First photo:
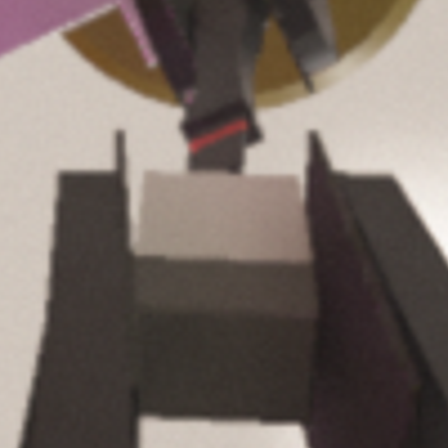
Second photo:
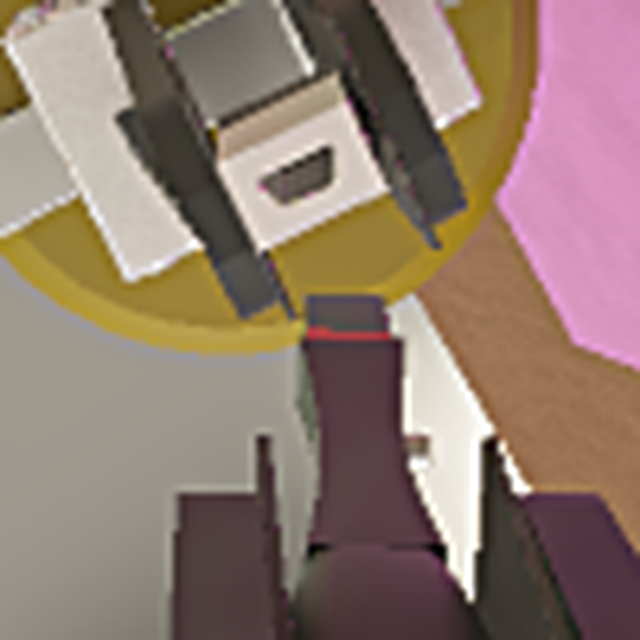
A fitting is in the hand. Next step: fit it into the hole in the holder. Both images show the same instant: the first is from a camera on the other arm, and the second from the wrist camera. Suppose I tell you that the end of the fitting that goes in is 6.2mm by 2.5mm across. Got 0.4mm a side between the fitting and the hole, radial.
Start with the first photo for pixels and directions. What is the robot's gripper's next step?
Roll the fitting 27° counterclockwise, as seen from its tail end. Move the fitting 0.0061 m to the near side. Then guide it straight in.
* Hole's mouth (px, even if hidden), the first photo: x=219, y=222
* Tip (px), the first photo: x=218, y=184
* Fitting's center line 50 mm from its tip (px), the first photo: x=227, y=43
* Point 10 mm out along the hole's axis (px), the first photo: x=219, y=176
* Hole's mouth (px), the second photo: x=302, y=177
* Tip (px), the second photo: x=344, y=310
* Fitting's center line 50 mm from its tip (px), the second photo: x=372, y=563
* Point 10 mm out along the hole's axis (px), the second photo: x=305, y=201
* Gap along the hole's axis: 0.0235 m
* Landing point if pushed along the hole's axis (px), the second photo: x=331, y=242
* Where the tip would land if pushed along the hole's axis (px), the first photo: x=218, y=293
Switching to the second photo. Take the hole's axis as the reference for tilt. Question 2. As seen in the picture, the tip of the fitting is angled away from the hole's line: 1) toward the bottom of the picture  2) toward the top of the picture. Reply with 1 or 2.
2
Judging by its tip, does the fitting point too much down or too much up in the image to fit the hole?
up
